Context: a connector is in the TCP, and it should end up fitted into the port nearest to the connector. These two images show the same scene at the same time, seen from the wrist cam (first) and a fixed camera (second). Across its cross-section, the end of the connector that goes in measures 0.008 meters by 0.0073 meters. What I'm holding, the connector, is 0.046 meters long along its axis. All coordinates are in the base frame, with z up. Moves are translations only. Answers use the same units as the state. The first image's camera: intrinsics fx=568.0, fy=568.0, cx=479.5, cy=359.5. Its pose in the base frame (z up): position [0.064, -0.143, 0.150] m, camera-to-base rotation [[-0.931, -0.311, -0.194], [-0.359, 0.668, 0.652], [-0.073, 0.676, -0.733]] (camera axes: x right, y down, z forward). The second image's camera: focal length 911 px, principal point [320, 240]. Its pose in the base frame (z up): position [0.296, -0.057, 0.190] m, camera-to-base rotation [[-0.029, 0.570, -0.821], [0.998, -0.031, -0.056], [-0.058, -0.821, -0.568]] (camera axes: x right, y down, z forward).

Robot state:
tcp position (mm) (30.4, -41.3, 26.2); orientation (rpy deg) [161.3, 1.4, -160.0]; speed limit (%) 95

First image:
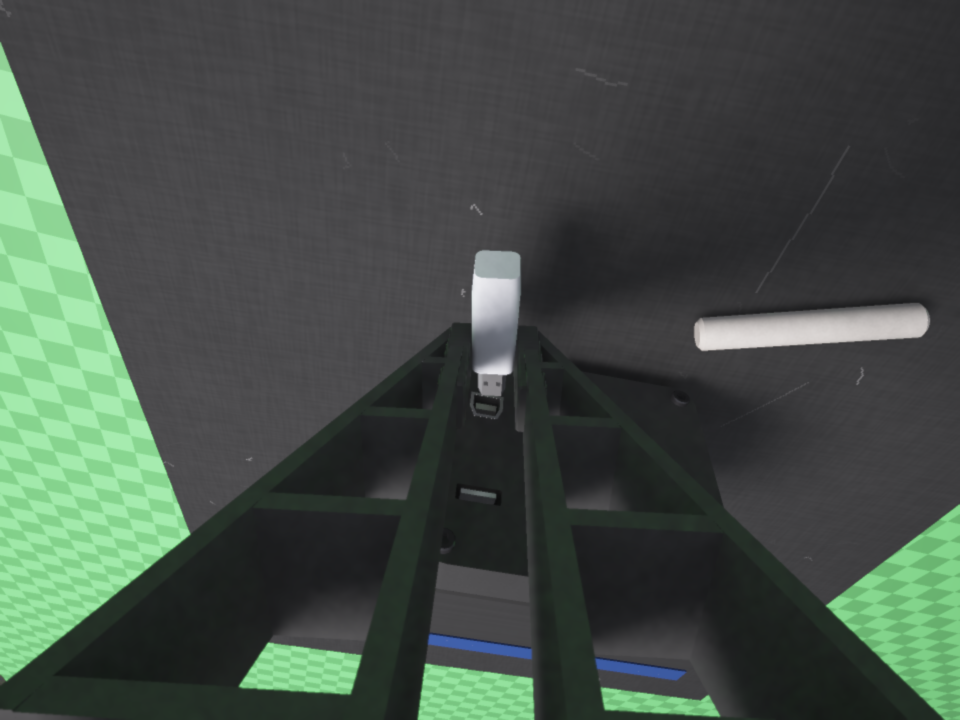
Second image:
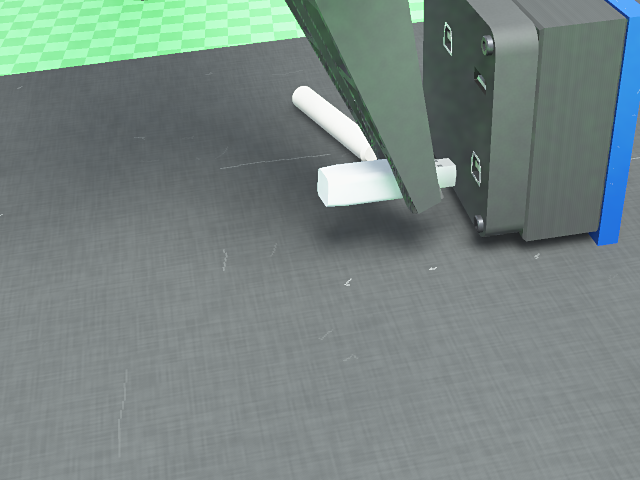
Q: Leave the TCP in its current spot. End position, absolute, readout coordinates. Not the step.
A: (30.4, -41.3, 26.2)
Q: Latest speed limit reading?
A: 95%
